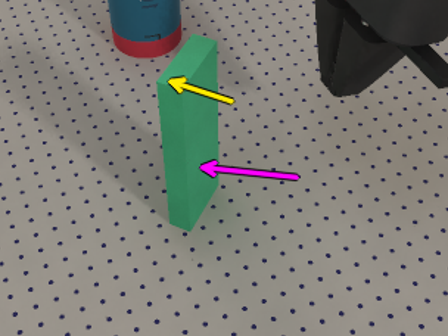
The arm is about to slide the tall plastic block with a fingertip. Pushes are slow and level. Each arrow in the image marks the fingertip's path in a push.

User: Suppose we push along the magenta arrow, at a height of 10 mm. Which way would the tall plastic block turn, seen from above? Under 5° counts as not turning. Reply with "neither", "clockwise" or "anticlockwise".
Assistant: anticlockwise
